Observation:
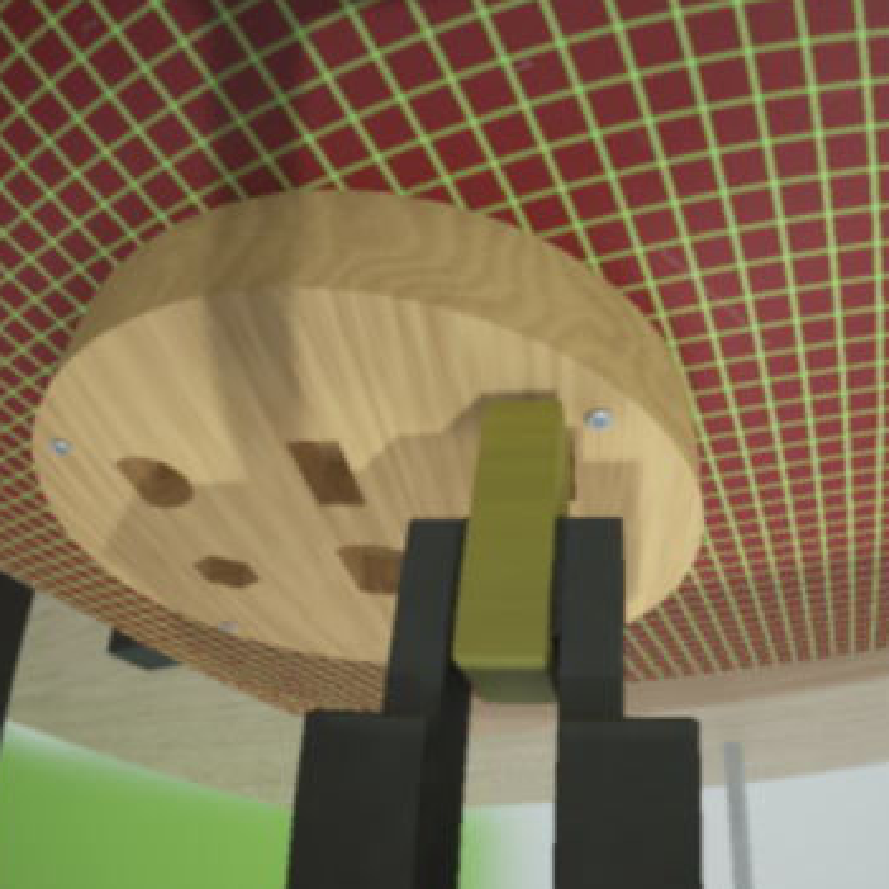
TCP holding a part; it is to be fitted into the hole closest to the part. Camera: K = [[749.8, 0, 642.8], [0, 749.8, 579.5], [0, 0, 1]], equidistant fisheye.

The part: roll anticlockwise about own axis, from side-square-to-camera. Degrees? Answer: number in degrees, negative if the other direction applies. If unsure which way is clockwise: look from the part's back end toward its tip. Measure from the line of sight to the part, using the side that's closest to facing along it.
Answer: +11
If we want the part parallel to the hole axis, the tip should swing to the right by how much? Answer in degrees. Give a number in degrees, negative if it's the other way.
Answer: -2
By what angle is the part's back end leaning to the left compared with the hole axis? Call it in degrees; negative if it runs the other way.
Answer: +2
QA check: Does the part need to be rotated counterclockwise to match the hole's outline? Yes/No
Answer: No
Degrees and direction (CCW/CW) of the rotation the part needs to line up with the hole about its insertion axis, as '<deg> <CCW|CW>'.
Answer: 4 CW
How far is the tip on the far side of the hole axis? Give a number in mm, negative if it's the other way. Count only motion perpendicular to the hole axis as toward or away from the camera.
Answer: -15.5
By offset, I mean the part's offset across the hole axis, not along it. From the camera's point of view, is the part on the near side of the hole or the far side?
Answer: The near side.
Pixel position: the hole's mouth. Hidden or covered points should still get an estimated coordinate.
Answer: (536, 470)
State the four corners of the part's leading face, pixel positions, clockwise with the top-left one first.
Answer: (488, 401), (560, 399), (570, 469), (506, 470)
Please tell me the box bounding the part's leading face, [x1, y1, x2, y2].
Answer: [488, 399, 570, 470]
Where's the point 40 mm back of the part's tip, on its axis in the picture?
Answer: (513, 637)
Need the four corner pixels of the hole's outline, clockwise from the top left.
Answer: (492, 434), (574, 434), (575, 501), (503, 502)
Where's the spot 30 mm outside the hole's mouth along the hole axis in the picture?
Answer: (532, 602)
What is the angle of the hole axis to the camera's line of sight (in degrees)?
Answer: 56°
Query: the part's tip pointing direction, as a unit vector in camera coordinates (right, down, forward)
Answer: [0.00, -0.90, 0.44]
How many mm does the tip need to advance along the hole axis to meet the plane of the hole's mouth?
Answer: 3.2 mm
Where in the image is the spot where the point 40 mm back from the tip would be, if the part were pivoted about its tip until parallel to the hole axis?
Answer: (523, 637)
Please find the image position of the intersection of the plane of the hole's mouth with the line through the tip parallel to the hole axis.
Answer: (532, 423)
